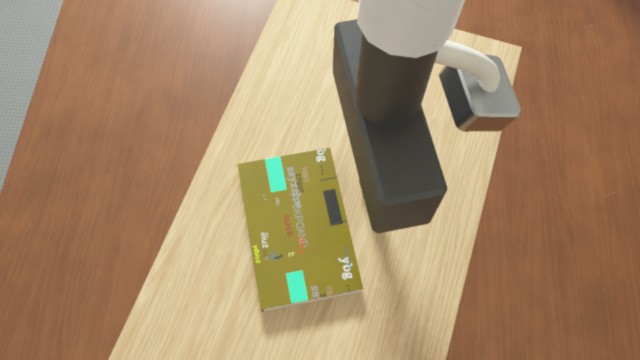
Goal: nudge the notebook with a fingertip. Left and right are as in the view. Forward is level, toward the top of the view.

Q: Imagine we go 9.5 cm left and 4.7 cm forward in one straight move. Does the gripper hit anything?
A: Yes.
